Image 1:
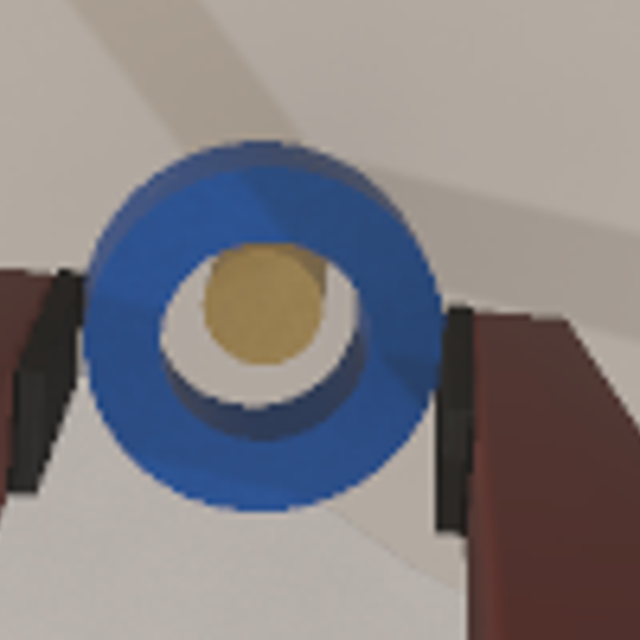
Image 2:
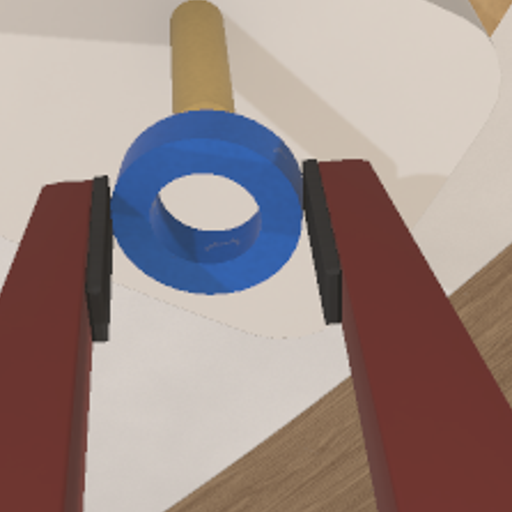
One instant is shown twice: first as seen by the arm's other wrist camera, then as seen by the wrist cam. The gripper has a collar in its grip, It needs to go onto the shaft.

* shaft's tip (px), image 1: [262, 307]
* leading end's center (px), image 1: [256, 309]
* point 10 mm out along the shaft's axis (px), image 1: [253, 359]
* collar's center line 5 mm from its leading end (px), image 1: [263, 337]
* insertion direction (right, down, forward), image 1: [0.07, -0.22, 0.97]
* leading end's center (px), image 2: [211, 188]
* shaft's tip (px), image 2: [205, 129]
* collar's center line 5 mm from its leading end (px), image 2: [206, 215]
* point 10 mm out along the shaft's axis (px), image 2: [209, 180]
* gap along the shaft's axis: 8.0 mm
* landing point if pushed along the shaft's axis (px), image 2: [207, 147]
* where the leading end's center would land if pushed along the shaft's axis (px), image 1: [263, 270]
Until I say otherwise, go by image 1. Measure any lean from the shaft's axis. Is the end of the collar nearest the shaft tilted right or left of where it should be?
left
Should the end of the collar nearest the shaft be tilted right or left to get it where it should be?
right
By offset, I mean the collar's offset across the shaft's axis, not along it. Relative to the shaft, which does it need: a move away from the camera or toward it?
away
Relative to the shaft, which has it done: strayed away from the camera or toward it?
toward
